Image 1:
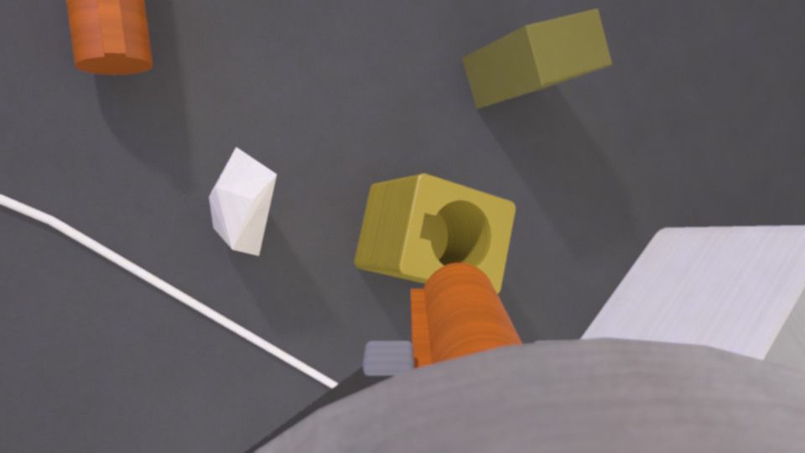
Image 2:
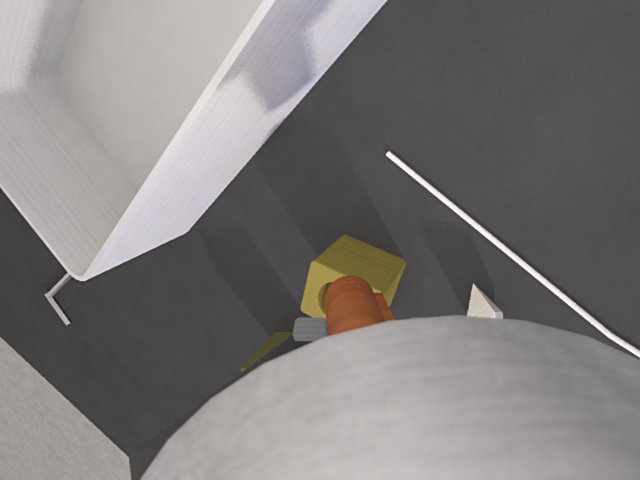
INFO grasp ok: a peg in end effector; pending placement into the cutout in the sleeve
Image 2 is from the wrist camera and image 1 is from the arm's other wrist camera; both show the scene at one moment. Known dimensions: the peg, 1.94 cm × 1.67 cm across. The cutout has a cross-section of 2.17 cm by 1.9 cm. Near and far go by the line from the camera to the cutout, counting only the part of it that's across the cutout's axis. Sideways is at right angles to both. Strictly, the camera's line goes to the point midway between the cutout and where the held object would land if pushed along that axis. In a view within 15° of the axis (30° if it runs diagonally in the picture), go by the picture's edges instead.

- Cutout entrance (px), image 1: (461, 236)
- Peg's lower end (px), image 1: (458, 297)
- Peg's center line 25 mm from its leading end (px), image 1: (470, 339)
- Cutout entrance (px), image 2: (338, 303)
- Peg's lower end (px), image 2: (349, 298)
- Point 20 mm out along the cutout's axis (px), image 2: (316, 330)
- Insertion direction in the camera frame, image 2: [0.45, -0.36, 0.82]
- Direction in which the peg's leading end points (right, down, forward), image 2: [0.00, -0.20, 0.98]
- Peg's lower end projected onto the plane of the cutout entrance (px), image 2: (366, 277)
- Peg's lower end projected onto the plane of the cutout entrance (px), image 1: (424, 291)

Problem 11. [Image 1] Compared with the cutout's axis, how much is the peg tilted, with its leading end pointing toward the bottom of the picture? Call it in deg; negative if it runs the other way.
-15

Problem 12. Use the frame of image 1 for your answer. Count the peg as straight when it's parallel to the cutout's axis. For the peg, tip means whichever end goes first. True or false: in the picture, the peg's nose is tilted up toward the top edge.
True

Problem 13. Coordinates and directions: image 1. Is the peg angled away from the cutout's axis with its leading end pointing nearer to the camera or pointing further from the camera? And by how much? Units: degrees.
Further, 26°

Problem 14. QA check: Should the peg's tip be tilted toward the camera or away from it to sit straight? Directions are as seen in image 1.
The tip should be tilted 26° toward the camera.

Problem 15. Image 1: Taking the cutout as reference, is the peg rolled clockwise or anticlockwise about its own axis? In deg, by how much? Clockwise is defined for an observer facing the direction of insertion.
Anticlockwise, 16°

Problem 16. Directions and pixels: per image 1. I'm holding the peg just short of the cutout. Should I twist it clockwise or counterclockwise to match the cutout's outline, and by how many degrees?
Clockwise, 16 degrees.

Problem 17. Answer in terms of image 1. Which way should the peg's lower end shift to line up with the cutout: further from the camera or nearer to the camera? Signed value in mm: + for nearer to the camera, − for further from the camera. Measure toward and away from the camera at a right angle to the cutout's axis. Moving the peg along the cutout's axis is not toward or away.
-9.9

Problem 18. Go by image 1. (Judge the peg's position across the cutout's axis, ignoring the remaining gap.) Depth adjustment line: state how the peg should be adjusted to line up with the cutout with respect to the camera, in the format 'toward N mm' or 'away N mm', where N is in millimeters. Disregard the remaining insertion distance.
away 9.9 mm
